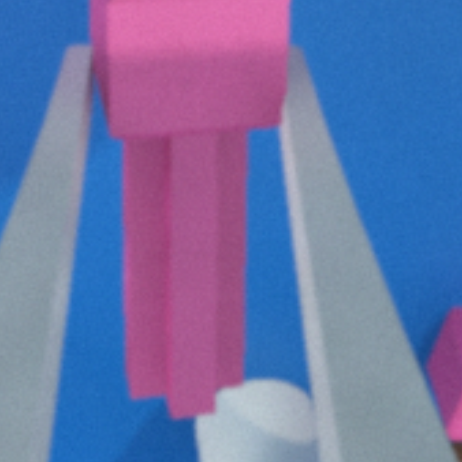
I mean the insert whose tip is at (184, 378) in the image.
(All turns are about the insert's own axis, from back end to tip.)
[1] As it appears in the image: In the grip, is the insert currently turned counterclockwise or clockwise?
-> counterclockwise
